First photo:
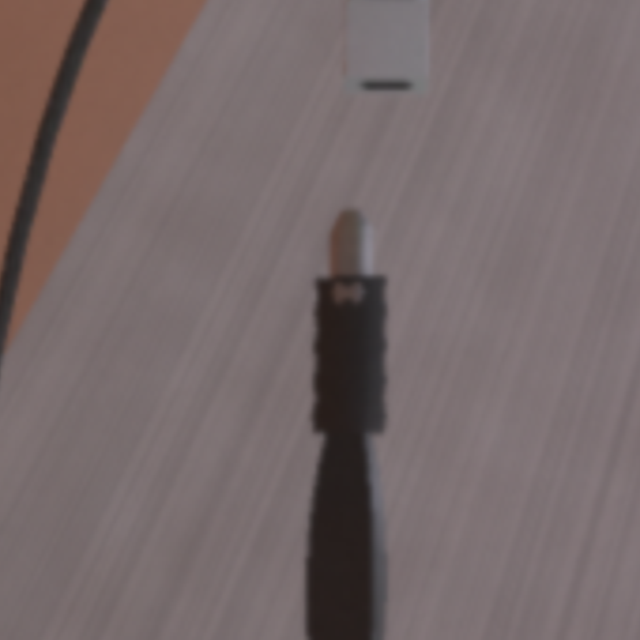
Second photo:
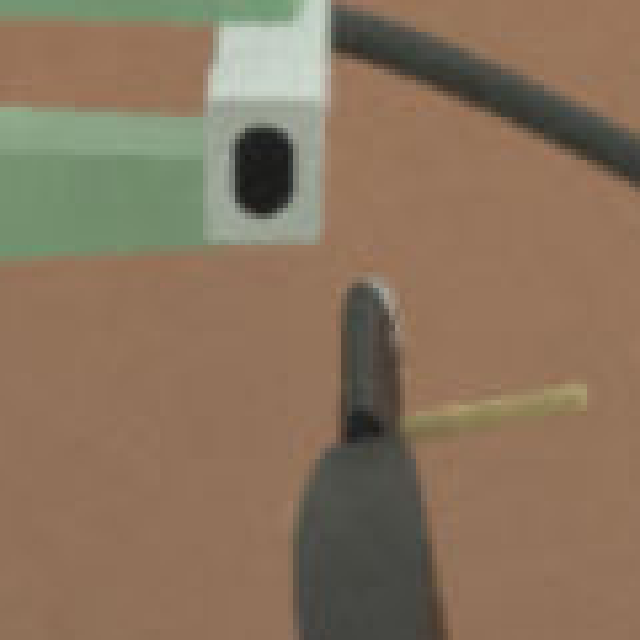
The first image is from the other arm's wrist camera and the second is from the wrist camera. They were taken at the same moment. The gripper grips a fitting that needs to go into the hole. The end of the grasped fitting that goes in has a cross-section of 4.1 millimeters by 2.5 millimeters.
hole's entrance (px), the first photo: (386, 85)
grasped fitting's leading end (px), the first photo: (352, 210)
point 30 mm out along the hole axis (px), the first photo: (383, 420)
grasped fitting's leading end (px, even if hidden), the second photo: (372, 305)
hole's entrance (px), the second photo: (263, 171)
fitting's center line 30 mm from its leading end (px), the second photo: (373, 585)
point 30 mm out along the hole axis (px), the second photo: (240, 401)
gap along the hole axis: 10.4 mm
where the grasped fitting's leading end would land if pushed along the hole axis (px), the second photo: (372, 231)
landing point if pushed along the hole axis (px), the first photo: (353, 102)
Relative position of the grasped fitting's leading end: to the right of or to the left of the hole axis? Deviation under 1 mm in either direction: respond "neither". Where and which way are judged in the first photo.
left
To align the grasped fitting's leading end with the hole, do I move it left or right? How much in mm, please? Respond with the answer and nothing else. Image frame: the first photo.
right, 3.0 mm
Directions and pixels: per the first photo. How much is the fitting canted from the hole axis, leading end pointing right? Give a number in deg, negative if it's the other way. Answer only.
0.0
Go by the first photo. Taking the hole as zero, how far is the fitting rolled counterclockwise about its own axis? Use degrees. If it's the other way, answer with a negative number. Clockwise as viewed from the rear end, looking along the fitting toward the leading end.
10.2
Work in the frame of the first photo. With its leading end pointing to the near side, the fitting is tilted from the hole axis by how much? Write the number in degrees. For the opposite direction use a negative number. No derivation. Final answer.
0.0
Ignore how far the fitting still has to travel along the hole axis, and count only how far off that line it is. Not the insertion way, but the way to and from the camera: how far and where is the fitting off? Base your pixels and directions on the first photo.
5.8 mm too far from the camera
